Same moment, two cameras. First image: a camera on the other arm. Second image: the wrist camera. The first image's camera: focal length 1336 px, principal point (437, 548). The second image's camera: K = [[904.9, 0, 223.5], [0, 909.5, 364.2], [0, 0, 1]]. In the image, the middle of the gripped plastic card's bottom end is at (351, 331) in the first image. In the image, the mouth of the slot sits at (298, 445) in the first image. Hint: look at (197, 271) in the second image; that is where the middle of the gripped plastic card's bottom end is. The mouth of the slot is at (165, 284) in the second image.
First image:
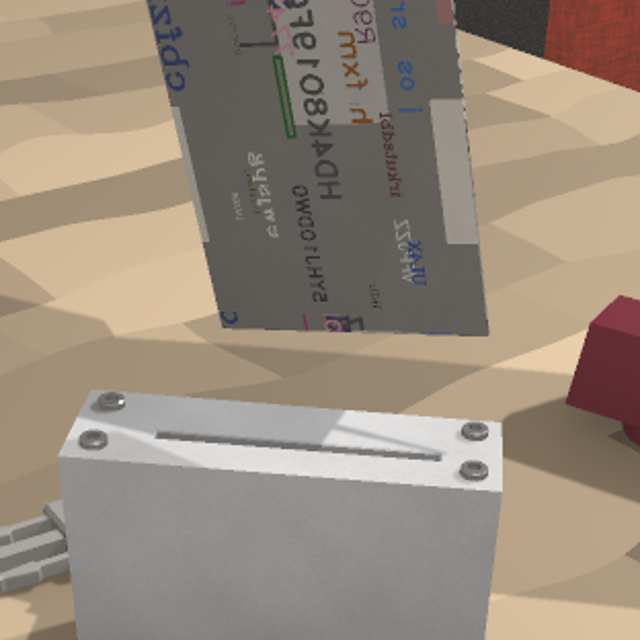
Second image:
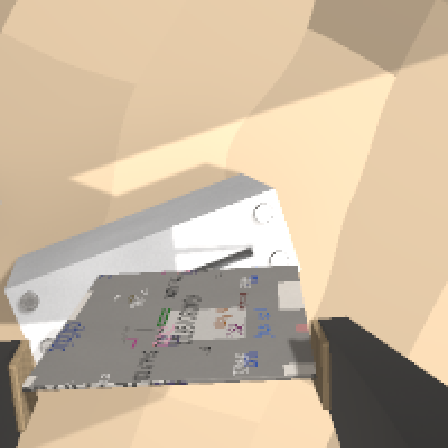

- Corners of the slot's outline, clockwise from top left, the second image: (75, 314), (251, 247), (253, 255), (78, 322)
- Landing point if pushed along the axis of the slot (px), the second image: (188, 257)
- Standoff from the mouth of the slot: 22.8 mm
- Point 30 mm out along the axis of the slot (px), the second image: (174, 306)
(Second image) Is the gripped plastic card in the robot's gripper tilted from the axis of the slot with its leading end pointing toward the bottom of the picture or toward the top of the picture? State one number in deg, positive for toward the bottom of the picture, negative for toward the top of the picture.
-3
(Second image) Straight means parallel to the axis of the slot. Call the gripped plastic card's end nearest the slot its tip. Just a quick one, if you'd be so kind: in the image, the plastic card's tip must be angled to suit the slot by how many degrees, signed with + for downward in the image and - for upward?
+3°
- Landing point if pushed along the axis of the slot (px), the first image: (347, 435)
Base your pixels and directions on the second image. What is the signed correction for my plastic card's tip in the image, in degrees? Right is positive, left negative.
-11°
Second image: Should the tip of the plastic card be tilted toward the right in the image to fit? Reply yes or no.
no
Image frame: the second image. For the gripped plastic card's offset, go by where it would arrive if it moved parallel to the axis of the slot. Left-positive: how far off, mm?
-7.0 mm
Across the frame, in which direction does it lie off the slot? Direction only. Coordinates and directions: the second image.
right
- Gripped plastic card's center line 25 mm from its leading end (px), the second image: (191, 295)
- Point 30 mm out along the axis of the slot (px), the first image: (299, 304)
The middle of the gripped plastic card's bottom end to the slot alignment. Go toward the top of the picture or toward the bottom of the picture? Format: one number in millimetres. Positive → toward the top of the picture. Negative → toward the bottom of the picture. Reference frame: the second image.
-8.0
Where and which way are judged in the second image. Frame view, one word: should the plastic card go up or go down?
down
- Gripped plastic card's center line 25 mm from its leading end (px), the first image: (329, 204)
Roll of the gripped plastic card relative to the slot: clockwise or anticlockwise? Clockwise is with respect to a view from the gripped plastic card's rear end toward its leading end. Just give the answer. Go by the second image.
Clockwise
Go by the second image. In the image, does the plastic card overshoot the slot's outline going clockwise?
Yes.
